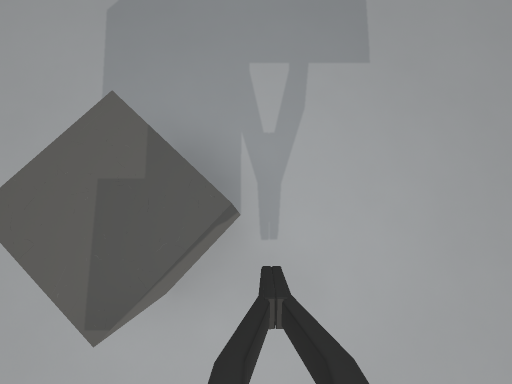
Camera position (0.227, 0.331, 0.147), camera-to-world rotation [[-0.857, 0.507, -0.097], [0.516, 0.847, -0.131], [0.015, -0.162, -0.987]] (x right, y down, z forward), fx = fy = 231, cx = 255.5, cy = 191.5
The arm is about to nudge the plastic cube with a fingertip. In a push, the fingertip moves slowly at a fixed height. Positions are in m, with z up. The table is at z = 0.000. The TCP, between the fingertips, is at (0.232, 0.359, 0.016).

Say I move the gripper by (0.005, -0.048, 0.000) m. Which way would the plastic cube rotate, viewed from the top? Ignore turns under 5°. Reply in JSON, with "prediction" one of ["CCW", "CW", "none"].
{"prediction": "CCW"}
